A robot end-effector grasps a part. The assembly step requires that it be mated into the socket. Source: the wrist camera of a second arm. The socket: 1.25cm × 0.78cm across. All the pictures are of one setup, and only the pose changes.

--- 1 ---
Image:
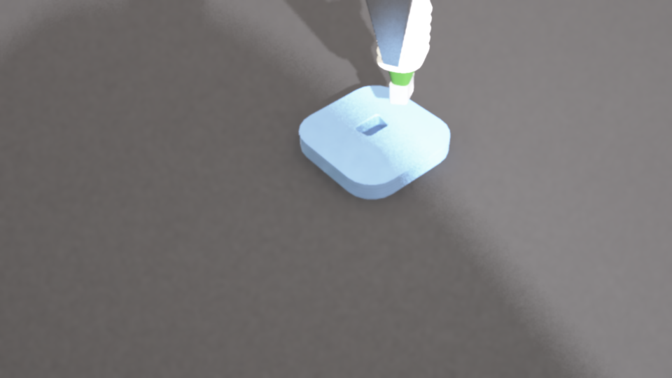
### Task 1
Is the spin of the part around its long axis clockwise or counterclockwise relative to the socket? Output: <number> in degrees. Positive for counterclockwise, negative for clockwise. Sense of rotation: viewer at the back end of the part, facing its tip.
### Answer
30

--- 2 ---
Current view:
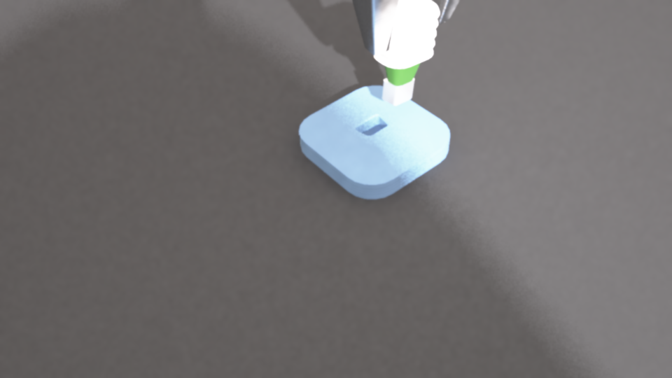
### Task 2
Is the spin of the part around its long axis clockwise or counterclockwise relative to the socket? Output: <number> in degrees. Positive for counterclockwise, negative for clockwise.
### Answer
-1

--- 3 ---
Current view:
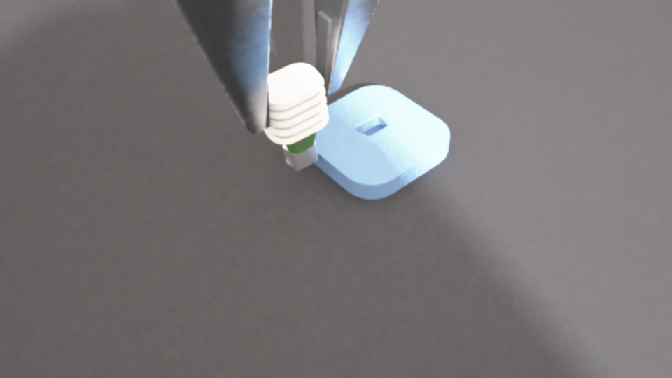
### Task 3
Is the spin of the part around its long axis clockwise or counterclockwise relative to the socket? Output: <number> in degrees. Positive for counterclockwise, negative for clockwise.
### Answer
-7

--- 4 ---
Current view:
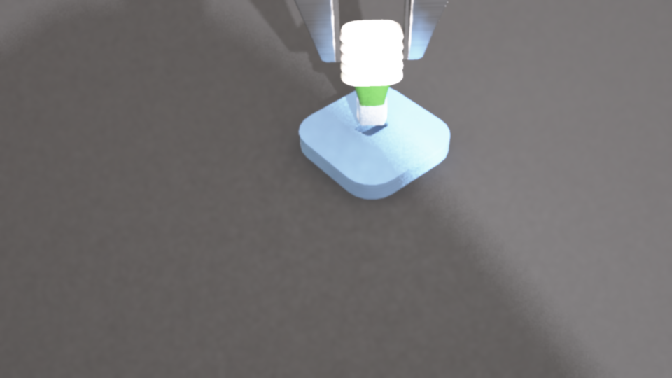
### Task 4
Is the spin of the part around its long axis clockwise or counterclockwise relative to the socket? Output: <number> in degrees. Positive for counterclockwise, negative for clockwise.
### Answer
-40

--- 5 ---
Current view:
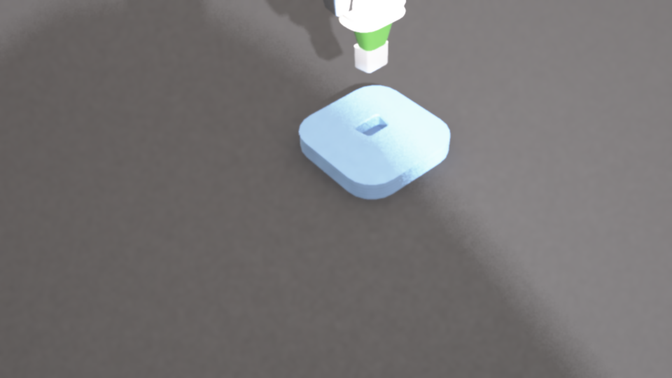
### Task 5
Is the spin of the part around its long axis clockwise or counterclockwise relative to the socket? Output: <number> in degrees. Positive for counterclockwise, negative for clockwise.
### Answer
0

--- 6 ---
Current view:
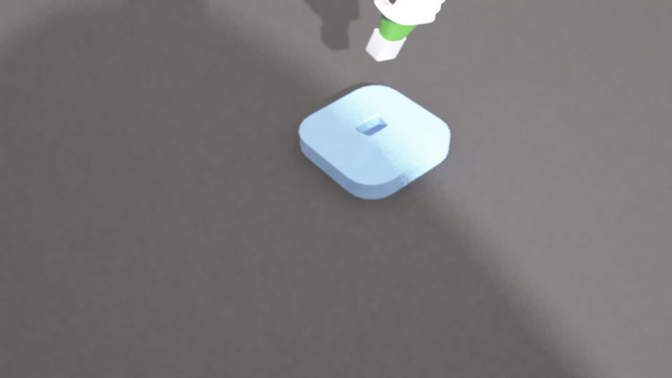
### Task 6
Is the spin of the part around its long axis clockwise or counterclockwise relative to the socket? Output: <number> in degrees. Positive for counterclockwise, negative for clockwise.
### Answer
-5

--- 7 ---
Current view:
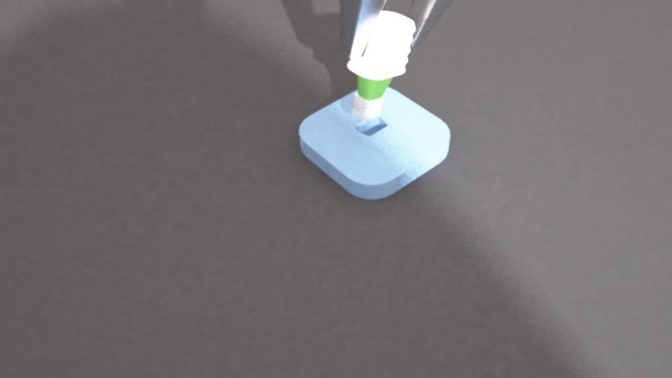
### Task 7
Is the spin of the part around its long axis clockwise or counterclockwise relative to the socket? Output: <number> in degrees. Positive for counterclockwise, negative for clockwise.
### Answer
4

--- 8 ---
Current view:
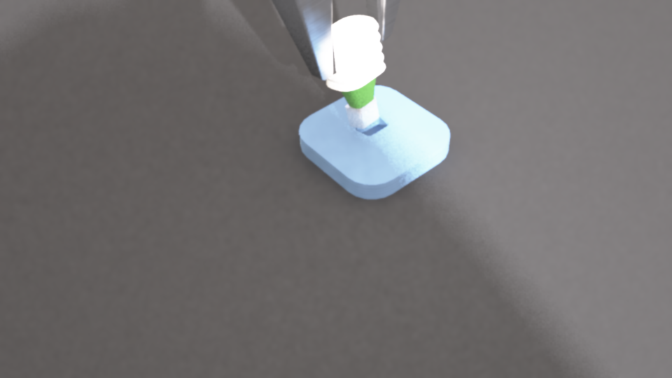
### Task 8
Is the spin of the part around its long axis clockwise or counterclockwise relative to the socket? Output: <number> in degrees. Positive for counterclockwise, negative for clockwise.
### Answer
7
